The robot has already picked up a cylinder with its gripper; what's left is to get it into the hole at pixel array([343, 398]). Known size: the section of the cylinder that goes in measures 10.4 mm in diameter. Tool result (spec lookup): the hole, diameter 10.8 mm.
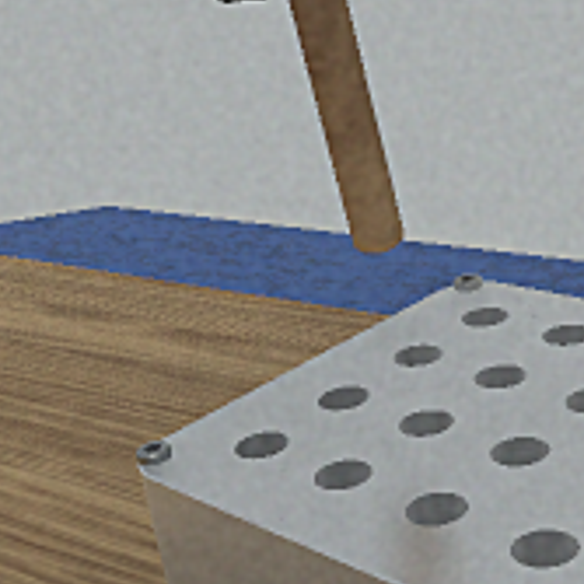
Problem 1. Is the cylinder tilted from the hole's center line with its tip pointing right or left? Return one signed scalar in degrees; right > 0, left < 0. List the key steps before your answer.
Tip at (380, 245)
30 mm back along its center line: (344, 102)
If it were straight, that would be at (358, 97)
The difference has a component of 15.0 px left
At about 5.27 px/mm, that's 15.0 / 5.27 = 2.8 mm
Its back end leans asin(2.8 / 30) = 5° that way, so its tip points right
Answer: 5
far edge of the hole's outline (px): (342, 387)
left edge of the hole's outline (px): (317, 402)
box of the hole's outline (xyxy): [318, 386, 369, 410]
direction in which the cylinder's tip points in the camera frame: [0.25, 0.87, 0.42]
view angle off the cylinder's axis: 68 degrees
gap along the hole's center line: 30.0 mm
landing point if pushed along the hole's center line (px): (401, 380)
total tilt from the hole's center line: 6 degrees
